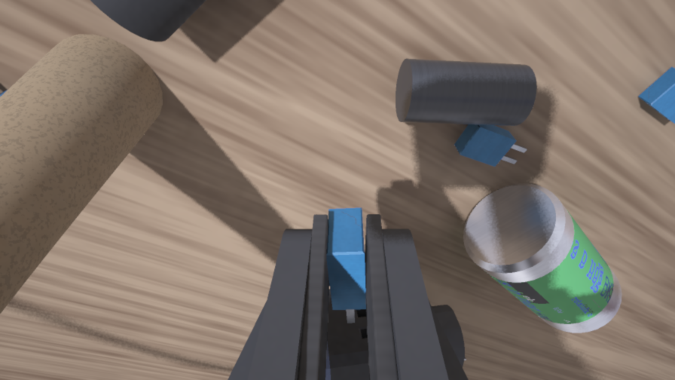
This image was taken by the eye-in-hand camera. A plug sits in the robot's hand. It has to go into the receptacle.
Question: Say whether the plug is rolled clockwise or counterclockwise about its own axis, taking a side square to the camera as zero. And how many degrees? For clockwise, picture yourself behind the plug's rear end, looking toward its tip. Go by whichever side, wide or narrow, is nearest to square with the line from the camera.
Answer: 3° clockwise
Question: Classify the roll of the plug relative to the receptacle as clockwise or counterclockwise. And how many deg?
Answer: 9° clockwise
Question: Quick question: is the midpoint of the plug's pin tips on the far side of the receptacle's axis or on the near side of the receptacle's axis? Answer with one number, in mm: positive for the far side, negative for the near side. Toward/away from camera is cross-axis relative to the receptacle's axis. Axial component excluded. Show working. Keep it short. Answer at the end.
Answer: Tip at (350, 308), receptacle at (363, 321)
Gap along the axis ≈ 5.8 mm
Pushed straight in, it lands at (350, 324)
Its miss has a component of 3.0 px to the near side
Scale that way ≈ 4.11 px/mm
Offset = 3.0 / 4.11 = 0.7 mm
Answer: -0.7
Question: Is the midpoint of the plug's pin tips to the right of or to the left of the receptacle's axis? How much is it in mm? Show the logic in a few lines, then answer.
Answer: Tip at (350, 308), receptacle at (363, 321)
Gap along the axis ≈ 5.8 mm
Pushed straight in, it lands at (350, 324)
Its miss has a component of 13.1 px left
Scale that way ≈ 4.6 px/mm
Offset = 13.1 / 4.6 = 2.8 mm
Answer: 2.8 mm left
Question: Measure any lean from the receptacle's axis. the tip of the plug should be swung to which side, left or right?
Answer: left
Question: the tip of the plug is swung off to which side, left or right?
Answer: right
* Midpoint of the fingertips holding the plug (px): (347, 241)
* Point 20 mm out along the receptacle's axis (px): (366, 260)
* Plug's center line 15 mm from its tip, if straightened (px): (351, 259)
